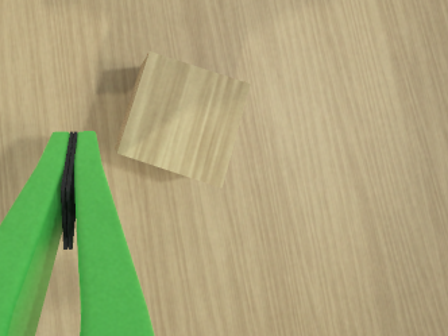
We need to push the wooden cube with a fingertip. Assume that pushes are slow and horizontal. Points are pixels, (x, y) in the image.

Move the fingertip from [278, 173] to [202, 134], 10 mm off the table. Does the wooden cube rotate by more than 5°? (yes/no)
no
